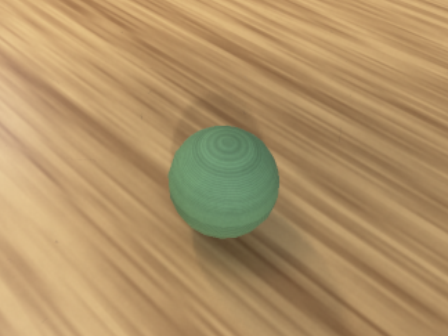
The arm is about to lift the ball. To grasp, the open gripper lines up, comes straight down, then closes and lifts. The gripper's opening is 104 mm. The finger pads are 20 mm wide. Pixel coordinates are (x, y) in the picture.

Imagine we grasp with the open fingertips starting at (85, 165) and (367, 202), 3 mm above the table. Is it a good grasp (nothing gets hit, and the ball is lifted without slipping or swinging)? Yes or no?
Yes
